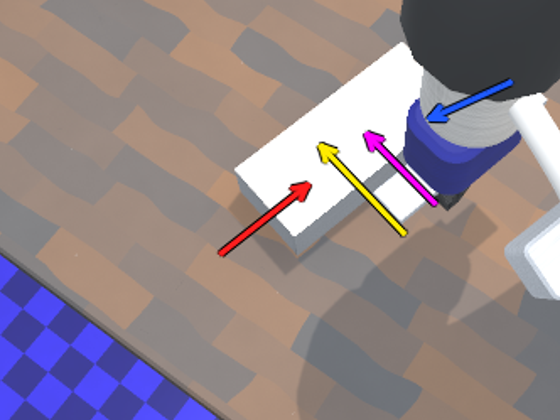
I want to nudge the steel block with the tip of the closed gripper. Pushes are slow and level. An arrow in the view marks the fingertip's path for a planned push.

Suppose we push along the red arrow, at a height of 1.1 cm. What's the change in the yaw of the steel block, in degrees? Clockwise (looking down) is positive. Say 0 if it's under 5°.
0

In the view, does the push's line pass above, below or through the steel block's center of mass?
Through it

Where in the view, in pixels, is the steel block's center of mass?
(351, 146)

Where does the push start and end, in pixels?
From (221, 253) to (307, 185)
